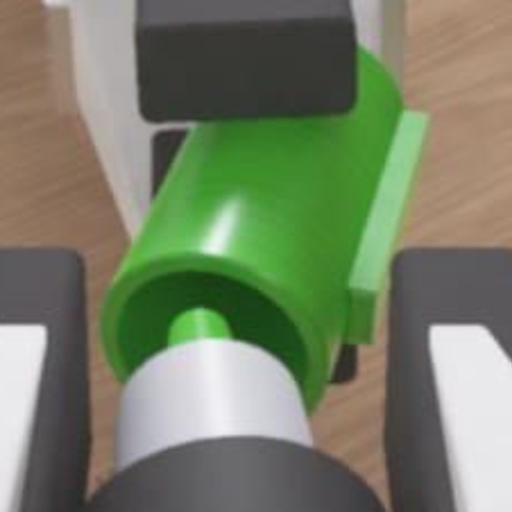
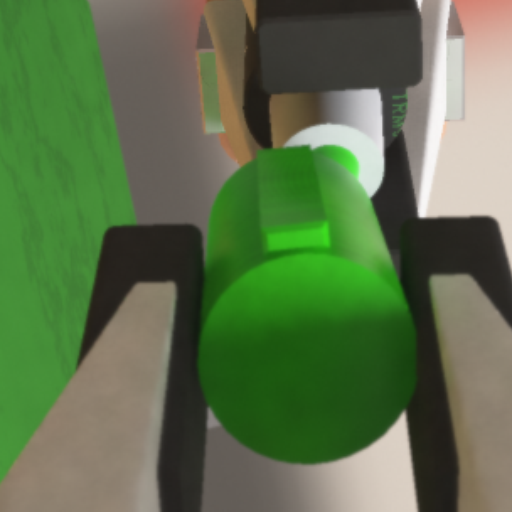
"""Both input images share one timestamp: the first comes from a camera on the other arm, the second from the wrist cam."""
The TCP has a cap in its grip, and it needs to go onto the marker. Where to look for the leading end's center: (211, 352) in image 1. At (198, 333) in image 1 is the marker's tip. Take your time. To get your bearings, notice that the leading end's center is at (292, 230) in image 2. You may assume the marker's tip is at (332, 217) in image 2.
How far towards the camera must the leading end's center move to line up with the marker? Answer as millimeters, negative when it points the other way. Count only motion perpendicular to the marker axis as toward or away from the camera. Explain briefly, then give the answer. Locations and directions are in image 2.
Image 2: leading end at (292, 230), marker at (332, 217)
Image 1: leading end at (211, 352), marker at (198, 333)
Let g be the gap along the axis, d the offset away from image 2's camera, and s the offset to the right in image 2
s ≈ -4.8 mm
In image 2 it looks 1.2 mm out along the axis: 0.6 g + 0.8 d + 0.02 s = 1.2
In image 1 it looks 0.8 mm across the axis (right is positive): -1.0 d + 0.08 s = 0.8
Solving: g = 3.7 mm, d = -1.2 mm
=> -1.2
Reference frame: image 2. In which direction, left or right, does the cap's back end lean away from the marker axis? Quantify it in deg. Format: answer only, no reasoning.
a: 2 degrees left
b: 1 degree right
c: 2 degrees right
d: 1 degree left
c
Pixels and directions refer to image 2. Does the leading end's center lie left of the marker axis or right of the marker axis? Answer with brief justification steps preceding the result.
Leading end at (292, 230), marker at (332, 217)
Gap along the axis ≈ 3.8 mm
Pushed straight on, it lands at (291, 211)
Its miss has a component of 40.6 px left
Scale that way ≈ 8.43 px/mm
Offset = 40.6 / 8.43 = 4.8 mm
=> left
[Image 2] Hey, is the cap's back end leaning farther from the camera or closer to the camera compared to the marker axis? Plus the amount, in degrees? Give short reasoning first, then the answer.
Leading end at (292, 230)
30 mm back along its center line: (304, 329)
If it were straight, that would be at (296, 424)
The difference has a component of 81.1 px closer to the camera
At about 7.95 px/mm, that's 81.1 / 7.95 = 10.2 mm
Its back end leans asin(10.2 / 30) = 20° that way, so its leading end points farther from the camera
=> 20 degrees closer
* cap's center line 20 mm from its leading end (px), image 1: (269, 210)
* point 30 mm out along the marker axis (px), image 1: (175, 136)
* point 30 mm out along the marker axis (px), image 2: (344, 402)
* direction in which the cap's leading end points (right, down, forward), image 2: [-0.03, -0.14, 0.99]
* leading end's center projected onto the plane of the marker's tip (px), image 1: (215, 382)
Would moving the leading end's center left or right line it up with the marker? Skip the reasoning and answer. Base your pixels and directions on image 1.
left
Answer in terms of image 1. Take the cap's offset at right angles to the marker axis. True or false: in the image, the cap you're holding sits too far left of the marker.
False
